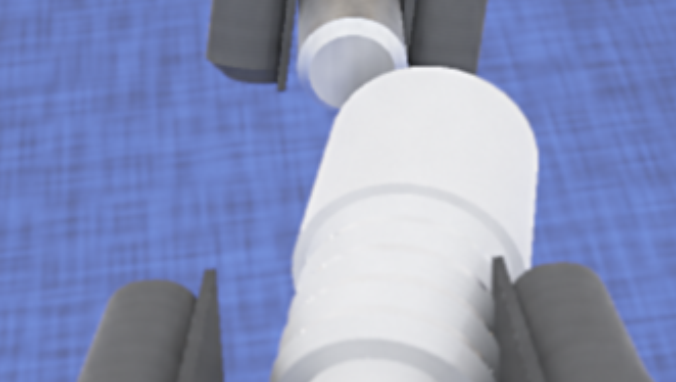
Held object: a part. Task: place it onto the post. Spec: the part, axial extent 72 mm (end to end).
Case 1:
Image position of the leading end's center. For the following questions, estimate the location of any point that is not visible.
(432, 155)

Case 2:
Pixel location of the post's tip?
(352, 73)

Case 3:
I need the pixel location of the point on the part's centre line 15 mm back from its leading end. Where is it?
(415, 246)

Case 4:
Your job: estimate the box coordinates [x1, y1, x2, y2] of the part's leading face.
[331, 65, 536, 239]

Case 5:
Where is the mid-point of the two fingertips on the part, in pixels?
(357, 345)

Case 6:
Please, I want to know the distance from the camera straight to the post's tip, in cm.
13.4 cm

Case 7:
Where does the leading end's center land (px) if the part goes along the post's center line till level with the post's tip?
(430, 139)

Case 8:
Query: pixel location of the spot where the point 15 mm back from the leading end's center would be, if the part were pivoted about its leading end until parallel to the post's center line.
(445, 246)

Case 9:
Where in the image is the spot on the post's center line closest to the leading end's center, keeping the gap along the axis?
(353, 88)

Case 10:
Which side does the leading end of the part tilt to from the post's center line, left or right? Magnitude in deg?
Right, 10°

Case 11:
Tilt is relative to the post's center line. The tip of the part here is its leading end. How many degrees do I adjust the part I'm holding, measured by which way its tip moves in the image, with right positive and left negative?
-10°

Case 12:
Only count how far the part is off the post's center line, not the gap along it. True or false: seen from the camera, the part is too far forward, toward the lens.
False

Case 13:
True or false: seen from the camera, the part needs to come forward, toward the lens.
True

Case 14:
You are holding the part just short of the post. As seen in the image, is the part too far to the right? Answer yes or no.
Yes

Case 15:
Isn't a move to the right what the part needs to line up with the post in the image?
No

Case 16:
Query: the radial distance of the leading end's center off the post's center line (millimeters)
11.1 mm
